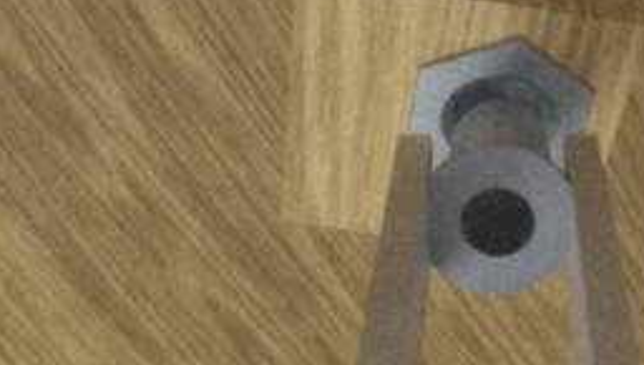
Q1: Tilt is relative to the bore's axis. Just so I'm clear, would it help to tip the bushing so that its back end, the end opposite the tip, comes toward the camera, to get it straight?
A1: No
